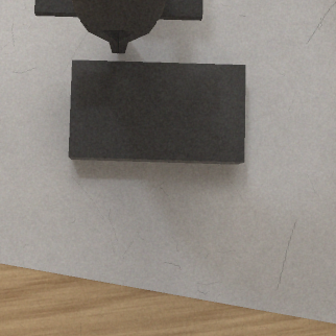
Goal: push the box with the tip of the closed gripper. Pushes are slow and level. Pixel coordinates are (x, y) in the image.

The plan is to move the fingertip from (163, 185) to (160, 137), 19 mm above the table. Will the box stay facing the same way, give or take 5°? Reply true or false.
true
